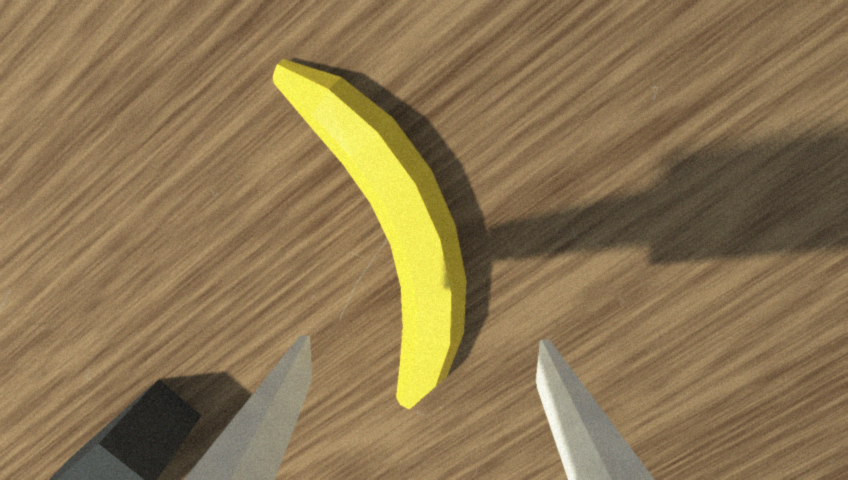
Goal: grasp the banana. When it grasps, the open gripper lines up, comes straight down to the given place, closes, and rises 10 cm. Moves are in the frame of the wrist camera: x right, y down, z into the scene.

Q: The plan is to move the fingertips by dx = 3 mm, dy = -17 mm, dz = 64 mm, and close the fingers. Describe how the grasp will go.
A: It's held firmly, and lifts cleanly.

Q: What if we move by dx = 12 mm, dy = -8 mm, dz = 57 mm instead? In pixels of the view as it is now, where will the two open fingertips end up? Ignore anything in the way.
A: (374, 302) and (534, 304)

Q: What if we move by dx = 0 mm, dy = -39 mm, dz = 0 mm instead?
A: (311, 214) and (537, 218)

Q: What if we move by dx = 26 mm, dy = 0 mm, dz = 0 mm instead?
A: (403, 356) and (630, 360)

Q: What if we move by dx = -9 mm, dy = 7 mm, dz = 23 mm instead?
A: (298, 360) and (492, 363)

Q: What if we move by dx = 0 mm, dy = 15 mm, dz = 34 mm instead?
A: (333, 377) and (515, 381)

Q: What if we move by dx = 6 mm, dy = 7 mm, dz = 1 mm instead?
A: (334, 380) and (560, 384)

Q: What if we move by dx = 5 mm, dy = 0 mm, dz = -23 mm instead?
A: (309, 380) and (583, 385)
